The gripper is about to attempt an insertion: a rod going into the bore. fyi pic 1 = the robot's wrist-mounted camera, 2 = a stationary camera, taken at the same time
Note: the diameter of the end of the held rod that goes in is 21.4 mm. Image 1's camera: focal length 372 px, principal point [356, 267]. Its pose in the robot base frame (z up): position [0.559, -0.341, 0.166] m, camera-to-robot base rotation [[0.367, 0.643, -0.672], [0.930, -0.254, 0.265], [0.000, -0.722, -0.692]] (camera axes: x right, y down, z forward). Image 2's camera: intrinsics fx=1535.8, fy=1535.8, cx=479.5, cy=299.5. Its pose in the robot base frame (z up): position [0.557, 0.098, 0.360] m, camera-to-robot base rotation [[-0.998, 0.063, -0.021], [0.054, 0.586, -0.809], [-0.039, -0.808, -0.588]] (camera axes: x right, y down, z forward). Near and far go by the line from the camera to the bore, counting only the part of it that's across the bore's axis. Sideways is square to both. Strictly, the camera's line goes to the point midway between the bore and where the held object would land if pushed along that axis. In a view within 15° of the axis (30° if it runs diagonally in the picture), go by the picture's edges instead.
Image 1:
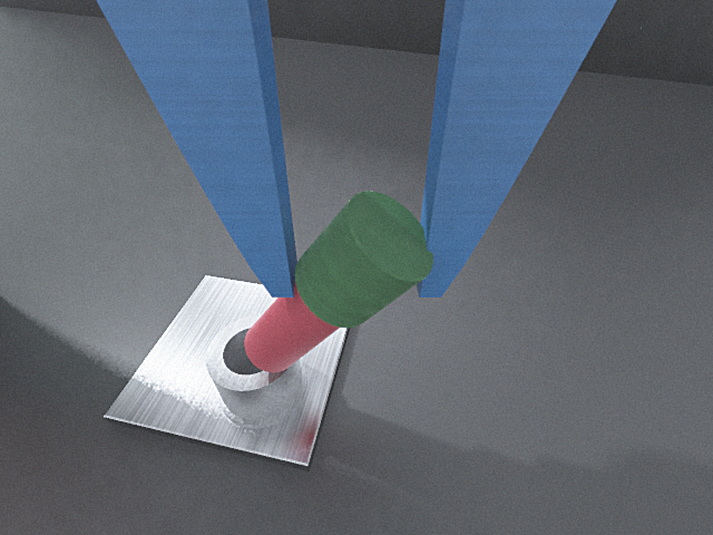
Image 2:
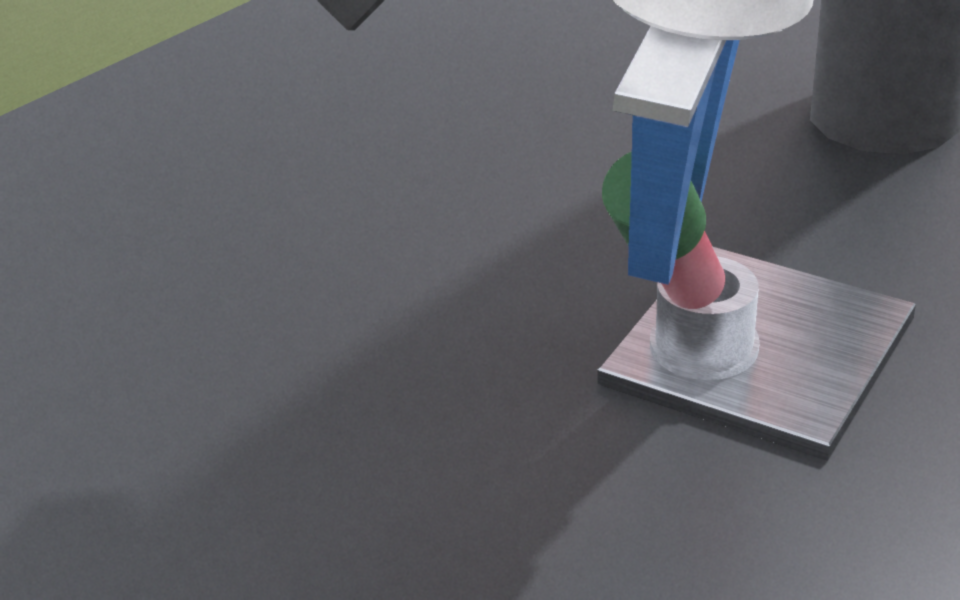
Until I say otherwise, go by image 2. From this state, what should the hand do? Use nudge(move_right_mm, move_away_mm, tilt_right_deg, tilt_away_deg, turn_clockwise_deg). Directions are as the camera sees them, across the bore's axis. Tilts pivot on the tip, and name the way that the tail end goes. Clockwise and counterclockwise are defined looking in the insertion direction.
nudge(4.6, 9.0, 13, 32, 0)
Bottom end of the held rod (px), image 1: [271, 345]
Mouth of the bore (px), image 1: [251, 349]
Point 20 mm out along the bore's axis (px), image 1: [241, 319]
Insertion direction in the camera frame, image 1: [0.00, 0.72, 0.69]
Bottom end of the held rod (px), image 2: [694, 281]
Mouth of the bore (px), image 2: [707, 283]
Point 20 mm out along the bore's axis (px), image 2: [710, 237]
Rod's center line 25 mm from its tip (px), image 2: [679, 252]
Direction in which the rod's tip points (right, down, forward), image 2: [0.33, 0.37, 0.87]
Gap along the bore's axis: 7.3 mm
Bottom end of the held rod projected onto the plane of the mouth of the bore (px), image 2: [694, 297]
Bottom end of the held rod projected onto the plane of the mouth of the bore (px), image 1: [274, 356]

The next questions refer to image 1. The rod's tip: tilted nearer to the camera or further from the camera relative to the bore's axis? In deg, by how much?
Further, 22°
